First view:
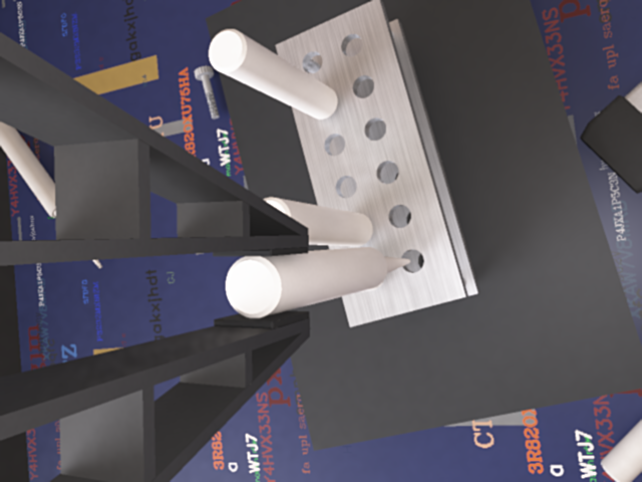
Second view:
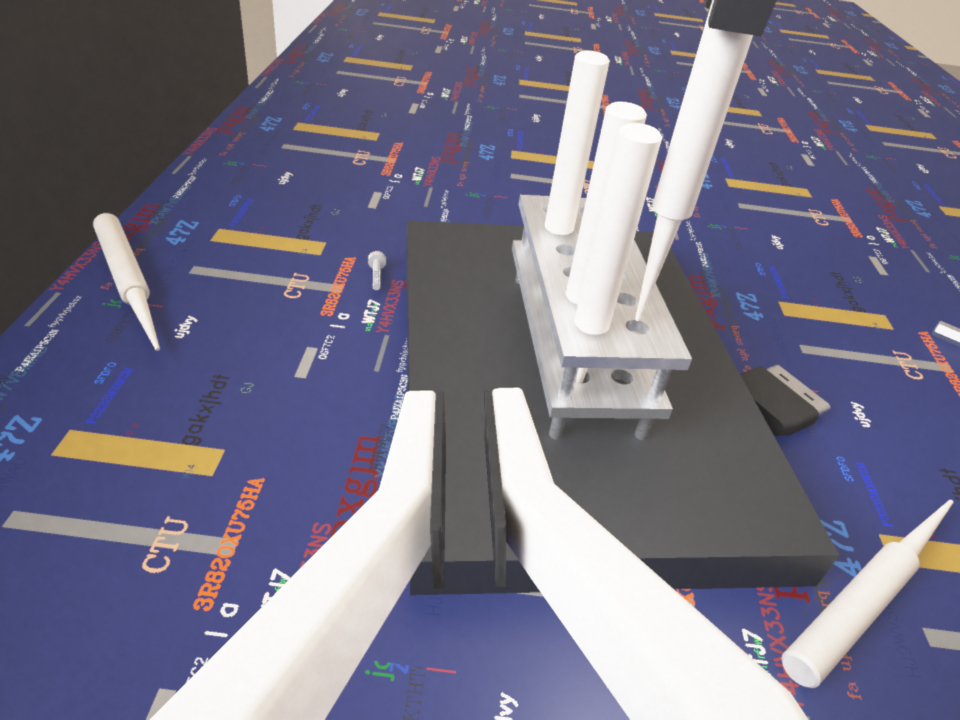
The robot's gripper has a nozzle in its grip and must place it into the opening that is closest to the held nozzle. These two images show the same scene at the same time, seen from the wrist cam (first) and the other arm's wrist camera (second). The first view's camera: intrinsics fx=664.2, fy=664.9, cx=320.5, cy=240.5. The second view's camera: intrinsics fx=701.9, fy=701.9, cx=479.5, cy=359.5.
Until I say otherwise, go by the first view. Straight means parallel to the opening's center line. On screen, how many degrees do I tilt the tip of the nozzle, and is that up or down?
2°, down

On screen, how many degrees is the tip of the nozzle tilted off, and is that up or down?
2°, up

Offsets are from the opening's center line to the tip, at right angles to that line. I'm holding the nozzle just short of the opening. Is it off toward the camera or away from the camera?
It's off away from the camera.
